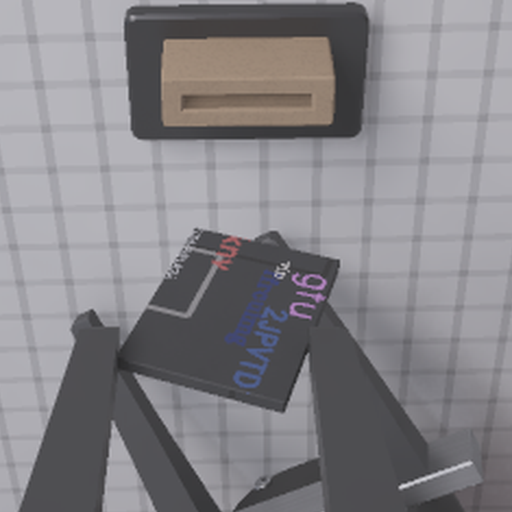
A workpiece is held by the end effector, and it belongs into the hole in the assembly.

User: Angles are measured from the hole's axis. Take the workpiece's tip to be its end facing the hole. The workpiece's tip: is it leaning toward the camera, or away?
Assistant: away

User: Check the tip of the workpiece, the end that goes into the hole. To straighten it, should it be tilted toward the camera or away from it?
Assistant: Toward the camera

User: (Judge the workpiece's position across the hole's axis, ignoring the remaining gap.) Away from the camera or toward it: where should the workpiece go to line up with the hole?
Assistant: Away from it

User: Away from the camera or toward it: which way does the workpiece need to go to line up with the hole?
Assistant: away

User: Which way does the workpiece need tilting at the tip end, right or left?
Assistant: Left

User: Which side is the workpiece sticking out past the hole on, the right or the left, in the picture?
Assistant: right

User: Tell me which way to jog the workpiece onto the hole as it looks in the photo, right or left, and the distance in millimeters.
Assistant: Left, 2 millimeters
